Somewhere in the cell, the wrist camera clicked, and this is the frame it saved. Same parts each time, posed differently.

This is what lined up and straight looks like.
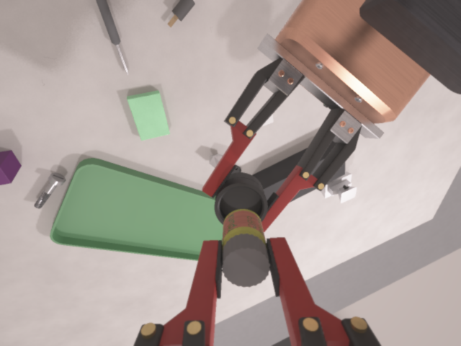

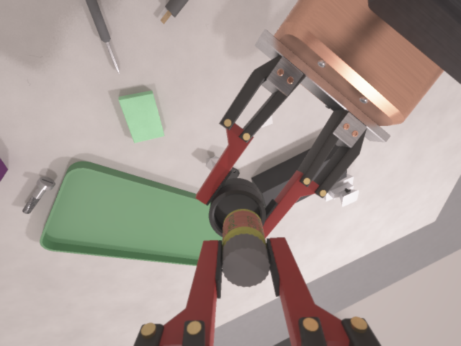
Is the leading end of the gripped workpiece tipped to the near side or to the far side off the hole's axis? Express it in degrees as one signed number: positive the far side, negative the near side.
0
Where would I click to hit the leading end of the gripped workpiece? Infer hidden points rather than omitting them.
(242,224)
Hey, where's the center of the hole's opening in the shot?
(237,216)
